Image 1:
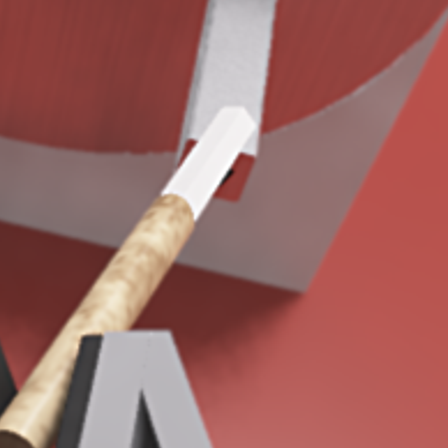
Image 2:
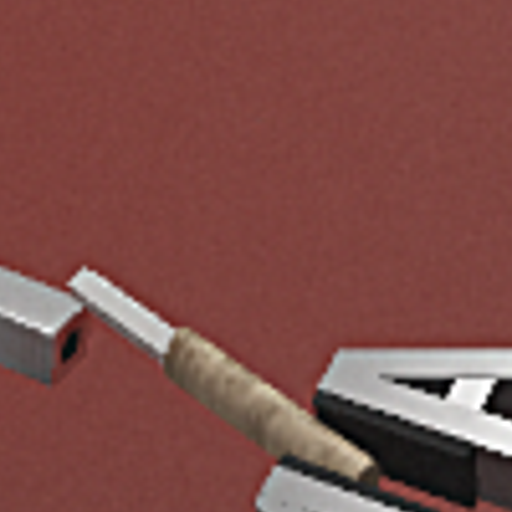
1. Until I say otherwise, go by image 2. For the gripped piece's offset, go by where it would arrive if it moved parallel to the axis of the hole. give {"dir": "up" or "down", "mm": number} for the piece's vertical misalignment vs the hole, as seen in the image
{"dir": "up", "mm": 6}
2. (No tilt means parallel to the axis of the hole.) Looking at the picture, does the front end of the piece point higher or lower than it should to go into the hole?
higher
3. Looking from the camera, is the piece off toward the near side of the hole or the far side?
Near side
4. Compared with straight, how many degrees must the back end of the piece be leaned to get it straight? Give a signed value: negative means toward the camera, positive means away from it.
+13°
